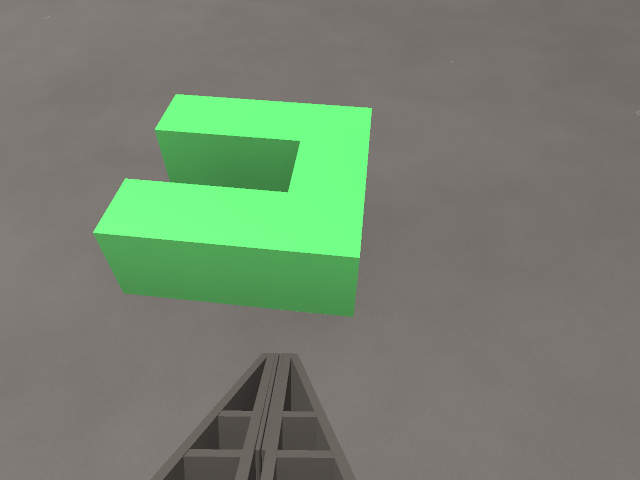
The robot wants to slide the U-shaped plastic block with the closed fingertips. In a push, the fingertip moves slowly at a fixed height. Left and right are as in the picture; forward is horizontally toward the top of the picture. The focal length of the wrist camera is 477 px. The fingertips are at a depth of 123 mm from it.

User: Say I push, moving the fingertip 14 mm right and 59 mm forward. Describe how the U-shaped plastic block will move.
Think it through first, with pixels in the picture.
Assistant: The push goes from (279, 380) to (331, 218).
In the picture, it goes mostly up.
The center of mass is at (266, 195).
The push's line passes right of the center of mass.
Pushing up, right of the center of mass, turns it counterclockwise.
Answer: It slides, and turns counterclockwise by about 25° (seen from above).

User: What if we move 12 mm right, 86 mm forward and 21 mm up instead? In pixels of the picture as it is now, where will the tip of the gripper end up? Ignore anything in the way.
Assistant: (324, 119)

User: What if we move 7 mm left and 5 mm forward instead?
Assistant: (253, 362)

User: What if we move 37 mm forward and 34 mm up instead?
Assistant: (280, 183)

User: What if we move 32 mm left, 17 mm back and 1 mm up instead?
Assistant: (134, 448)
